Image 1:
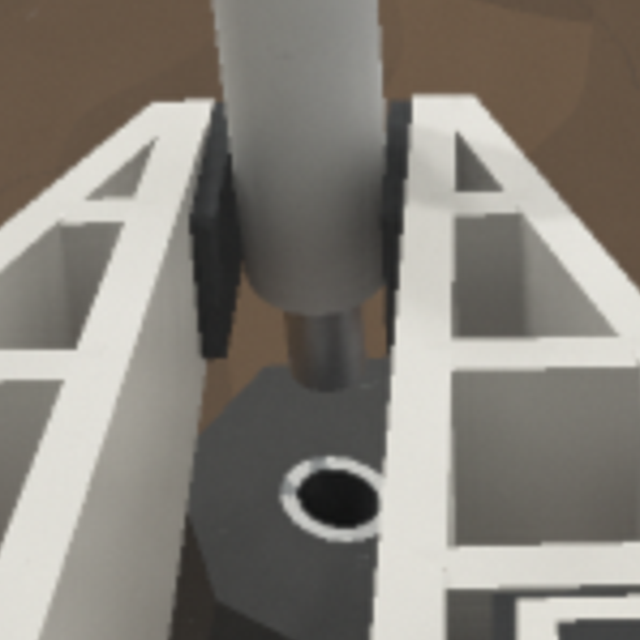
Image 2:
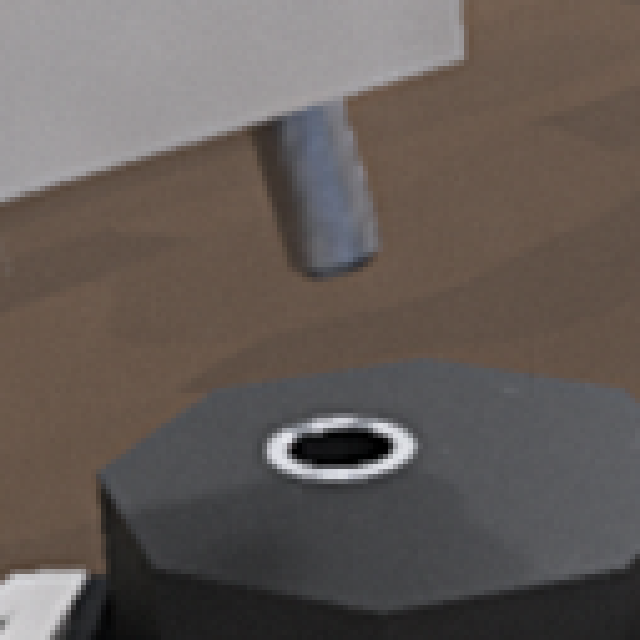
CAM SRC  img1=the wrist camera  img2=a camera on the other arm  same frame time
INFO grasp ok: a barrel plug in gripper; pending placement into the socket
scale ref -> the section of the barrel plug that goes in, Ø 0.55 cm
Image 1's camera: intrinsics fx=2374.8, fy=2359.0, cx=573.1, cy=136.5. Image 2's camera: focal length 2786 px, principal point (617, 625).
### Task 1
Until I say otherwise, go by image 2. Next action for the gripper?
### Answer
Swing the barrel plug's tail end 13° right and 6° closer to the camera, pivoting on its tip. Move the barrel plug 4 mm closer to the camera. Then guide it straight in.
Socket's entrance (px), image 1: (338, 498)
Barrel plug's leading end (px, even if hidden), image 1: (328, 371)
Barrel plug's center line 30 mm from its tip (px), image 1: (299, 48)
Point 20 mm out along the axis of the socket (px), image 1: (390, 292)
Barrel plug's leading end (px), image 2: (340, 267)
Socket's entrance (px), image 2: (341, 448)
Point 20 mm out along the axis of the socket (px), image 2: (324, 107)
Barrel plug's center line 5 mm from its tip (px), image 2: (315, 183)
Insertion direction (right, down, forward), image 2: [0.00, 0.89, 0.46]
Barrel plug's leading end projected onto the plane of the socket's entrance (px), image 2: (347, 422)
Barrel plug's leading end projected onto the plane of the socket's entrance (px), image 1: (306, 465)
